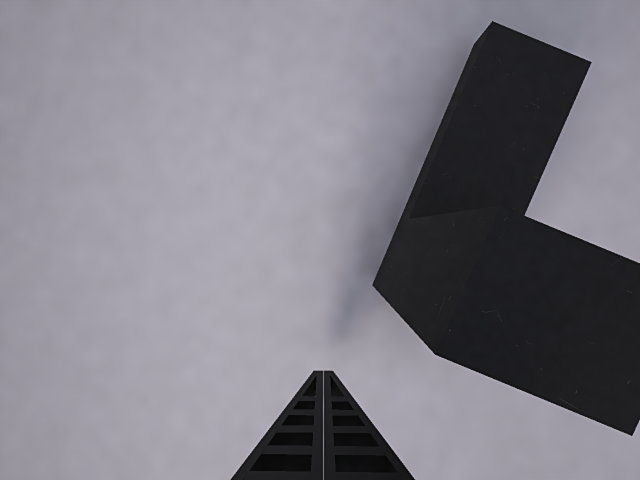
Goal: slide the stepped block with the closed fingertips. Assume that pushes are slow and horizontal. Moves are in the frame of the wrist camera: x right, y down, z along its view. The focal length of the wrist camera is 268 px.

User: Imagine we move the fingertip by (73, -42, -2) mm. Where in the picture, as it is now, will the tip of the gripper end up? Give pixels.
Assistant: (486, 285)

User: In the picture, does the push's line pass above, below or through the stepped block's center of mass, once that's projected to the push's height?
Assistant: Below it

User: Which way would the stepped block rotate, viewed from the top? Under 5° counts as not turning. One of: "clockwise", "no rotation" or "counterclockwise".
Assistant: counterclockwise

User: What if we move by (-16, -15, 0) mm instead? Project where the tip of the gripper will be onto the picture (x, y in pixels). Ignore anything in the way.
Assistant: (288, 345)

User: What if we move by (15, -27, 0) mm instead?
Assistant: (356, 317)

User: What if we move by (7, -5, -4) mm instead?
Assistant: (340, 372)

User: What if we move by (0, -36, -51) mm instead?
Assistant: (325, 341)

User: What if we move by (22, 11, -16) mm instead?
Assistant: (379, 426)
